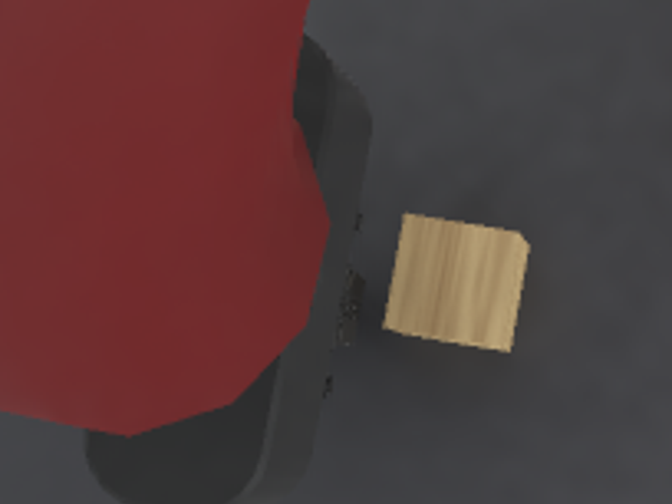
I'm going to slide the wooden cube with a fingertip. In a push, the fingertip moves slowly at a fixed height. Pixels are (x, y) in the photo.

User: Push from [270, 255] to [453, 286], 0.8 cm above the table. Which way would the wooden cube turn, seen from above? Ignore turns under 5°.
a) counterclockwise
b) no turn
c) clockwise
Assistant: b

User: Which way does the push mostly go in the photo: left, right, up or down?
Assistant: right
